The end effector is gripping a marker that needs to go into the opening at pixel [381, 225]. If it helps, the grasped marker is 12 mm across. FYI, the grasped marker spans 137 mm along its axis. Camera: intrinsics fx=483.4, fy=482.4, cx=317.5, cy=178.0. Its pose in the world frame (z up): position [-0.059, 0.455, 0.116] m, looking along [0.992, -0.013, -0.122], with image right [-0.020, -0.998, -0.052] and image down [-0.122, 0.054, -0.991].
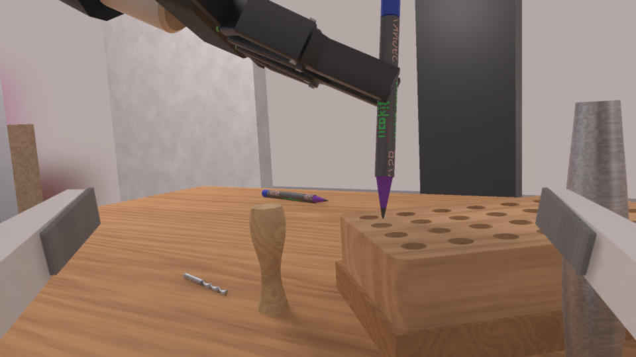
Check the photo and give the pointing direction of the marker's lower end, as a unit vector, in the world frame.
[-0.18, 0.10, -0.98]
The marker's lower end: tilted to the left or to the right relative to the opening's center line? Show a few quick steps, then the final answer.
Lower end at (382, 218)
50 mm back along its center line: (385, 136)
If it were straight, that would be at (379, 135)
The difference has a component of 6.0 px to the right
At about 1.68 px/mm, that's 6.0 / 1.68 = 3.6 mm
Its top leans asin(3.6 / 50) = 4° that way, so its lower end points to the left
So: left
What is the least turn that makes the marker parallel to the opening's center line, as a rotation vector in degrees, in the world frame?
[-6, -10, 0]
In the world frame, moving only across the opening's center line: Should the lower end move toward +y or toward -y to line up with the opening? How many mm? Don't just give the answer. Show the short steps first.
Move to the right ≈ -1.0 mm, along [-0.14, -0.99, 0.00]
Move further from the camera ≈ -11.5 mm, along [0.99, -0.14, 0.00]
y: -1.0 × -0.99 + -11.5 × -0.14 = 2.6 mm
So: +y, 2.6 mm
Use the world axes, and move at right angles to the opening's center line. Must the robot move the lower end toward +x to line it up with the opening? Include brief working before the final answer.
Move to the right ≈ -1.0 mm, along [-0.14, -0.99, 0.00]
Move further from the camera ≈ -11.5 mm, along [0.99, -0.14, 0.00]
x: -1.0 × -0.14 + -11.5 × 0.99 = -11.2 mm
So: no
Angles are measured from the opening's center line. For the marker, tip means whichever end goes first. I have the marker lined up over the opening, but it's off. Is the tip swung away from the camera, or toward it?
Toward the camera.
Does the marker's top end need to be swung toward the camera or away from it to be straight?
The top end needs to be swung toward the camera.
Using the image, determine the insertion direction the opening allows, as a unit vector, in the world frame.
[0.00, 0.00, -1.00]
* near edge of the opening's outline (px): (381, 227)
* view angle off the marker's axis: 89°
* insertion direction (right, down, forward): [0.05, 0.99, 0.12]
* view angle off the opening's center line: 77°
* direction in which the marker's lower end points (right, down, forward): [-0.04, 1.00, -0.06]
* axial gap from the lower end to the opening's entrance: 1.7 mm
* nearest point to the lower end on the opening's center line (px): (381, 222)
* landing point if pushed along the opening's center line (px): (383, 221)
